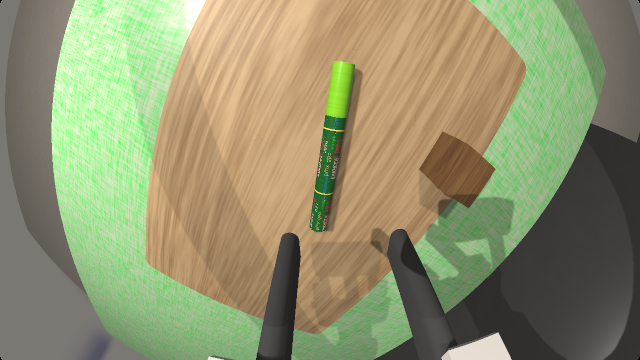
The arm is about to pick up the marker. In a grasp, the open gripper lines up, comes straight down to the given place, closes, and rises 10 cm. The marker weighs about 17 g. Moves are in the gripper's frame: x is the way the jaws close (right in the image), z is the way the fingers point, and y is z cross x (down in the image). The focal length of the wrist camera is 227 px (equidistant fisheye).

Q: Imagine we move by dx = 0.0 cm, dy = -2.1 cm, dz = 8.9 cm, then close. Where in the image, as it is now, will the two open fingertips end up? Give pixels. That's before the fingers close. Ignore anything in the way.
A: (307, 150) and (361, 149)

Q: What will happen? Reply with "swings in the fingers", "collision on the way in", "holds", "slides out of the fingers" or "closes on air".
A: holds

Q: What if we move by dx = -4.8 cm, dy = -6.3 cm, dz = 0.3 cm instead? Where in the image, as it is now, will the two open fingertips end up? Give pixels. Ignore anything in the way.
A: (183, 120) and (278, 109)

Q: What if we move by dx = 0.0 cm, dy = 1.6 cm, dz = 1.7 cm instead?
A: (304, 249) and (377, 246)

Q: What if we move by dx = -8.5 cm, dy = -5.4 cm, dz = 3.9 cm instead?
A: (170, 131) and (228, 123)

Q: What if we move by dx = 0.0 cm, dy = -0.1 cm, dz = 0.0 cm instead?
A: (300, 245) and (388, 241)

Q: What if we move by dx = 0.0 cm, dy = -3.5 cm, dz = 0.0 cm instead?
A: (294, 179) and (398, 177)

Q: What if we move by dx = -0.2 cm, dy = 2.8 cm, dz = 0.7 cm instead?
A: (301, 274) and (375, 272)

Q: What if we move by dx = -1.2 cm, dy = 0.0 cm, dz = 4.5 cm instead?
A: (286, 201) and (352, 199)

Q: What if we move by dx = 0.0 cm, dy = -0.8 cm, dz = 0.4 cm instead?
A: (299, 228) and (388, 225)
